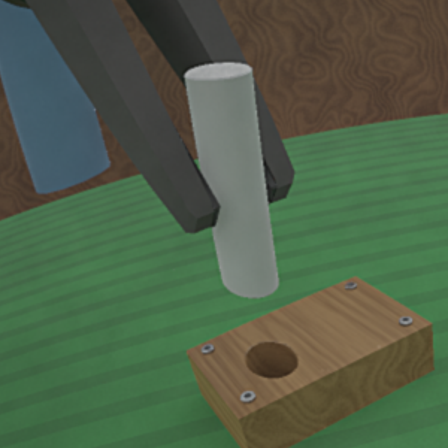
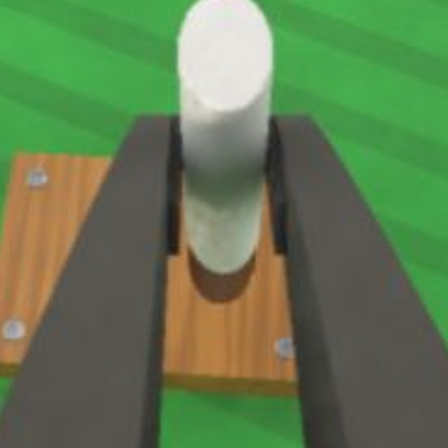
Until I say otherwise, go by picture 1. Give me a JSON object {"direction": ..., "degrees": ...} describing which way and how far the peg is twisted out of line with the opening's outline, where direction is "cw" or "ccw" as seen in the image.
{"direction": "ccw", "degrees": 3.4}
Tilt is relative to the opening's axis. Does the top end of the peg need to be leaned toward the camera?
No
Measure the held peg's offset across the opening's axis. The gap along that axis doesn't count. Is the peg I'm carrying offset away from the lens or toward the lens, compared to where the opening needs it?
It's offset away from the lens.
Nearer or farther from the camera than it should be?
farther
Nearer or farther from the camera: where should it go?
nearer
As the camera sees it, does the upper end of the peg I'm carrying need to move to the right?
No
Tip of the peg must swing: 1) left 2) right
2
